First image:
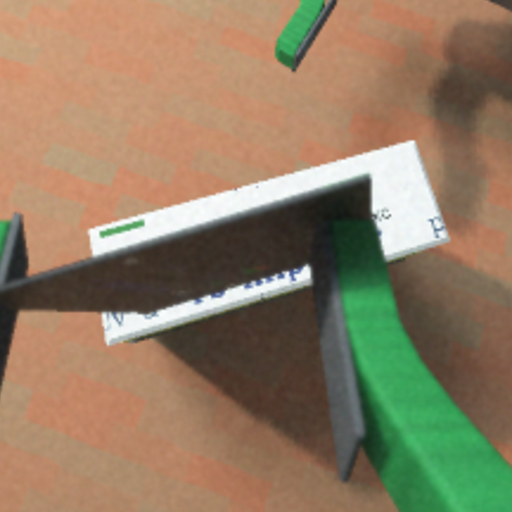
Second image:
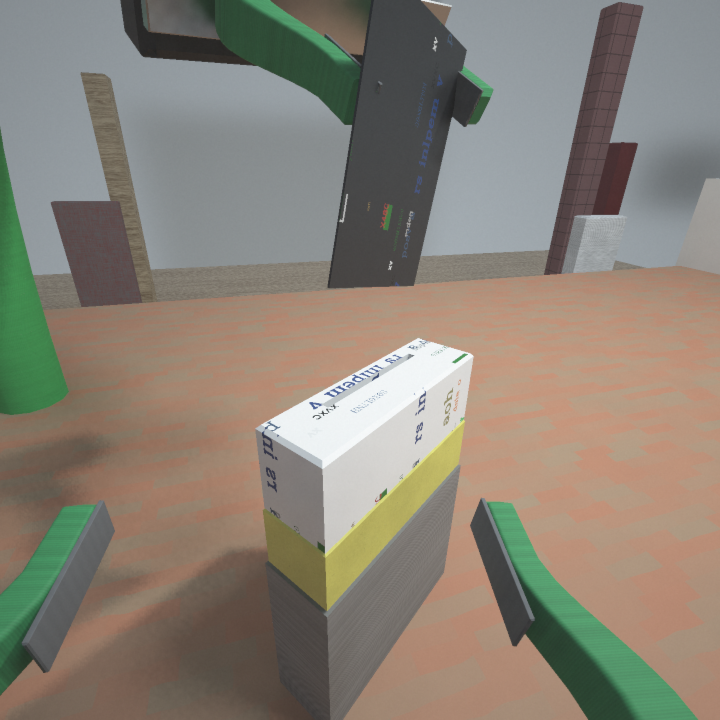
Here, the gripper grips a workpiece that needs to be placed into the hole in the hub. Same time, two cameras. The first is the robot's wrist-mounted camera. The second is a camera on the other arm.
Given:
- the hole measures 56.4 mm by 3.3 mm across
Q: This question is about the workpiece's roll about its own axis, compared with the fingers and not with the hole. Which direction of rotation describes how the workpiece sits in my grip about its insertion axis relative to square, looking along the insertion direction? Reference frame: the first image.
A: Counterclockwise
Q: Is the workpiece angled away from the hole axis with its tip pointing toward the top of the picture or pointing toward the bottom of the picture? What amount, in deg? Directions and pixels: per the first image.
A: Down, 1°
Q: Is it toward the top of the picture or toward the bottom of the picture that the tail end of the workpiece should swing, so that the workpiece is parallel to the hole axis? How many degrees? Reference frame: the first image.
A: Down, 1°
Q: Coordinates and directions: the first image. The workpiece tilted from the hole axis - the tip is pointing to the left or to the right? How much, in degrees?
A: Right, 11°
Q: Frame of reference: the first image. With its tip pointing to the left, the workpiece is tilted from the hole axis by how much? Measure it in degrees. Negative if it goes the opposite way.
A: -11
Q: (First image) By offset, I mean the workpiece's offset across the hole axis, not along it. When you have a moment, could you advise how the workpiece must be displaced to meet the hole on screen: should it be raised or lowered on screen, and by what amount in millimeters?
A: Raised, 7 mm
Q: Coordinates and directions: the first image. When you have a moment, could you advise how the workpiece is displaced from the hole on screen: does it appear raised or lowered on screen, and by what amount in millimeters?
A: Lowered, 7 mm
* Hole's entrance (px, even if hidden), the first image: [272, 257]
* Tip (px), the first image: [260, 277]
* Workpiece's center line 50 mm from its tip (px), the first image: [218, 261]
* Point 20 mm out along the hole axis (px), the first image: [277, 252]
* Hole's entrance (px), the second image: [373, 377]
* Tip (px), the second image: [376, 286]
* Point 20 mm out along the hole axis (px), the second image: [375, 329]
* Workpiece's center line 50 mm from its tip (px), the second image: [404, 140]
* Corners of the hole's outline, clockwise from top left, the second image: [321, 404], [408, 353], [415, 355], [328, 407]
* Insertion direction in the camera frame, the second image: [-0.02, 0.90, 0.43]
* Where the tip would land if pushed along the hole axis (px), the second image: [373, 367]
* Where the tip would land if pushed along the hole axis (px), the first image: [254, 283]
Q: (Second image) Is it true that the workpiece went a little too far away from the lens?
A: Yes
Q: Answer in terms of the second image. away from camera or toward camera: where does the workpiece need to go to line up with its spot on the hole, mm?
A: toward camera, 8 mm
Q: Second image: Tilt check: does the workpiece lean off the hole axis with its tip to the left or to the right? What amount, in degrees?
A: Left, 9°
